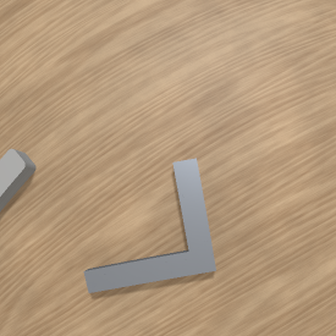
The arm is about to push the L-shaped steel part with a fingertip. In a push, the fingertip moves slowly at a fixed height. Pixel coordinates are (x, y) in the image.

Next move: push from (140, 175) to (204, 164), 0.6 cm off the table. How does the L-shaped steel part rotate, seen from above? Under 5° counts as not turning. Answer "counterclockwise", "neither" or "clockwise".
clockwise
